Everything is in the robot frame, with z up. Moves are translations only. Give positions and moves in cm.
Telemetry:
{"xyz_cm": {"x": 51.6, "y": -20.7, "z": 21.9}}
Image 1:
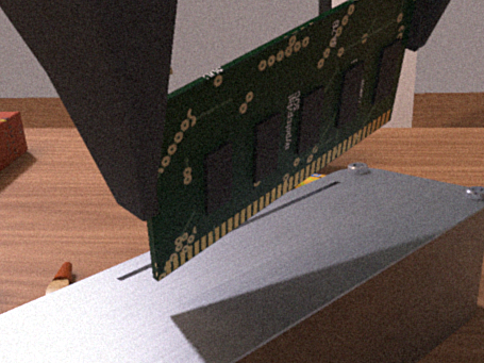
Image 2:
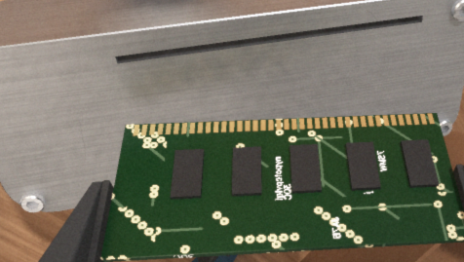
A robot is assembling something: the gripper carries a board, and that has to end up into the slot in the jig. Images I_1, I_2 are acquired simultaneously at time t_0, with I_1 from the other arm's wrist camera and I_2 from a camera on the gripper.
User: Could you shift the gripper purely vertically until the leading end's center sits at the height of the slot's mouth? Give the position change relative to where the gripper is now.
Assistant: {"x": 0.0, "y": 0.0, "z": -1.3}
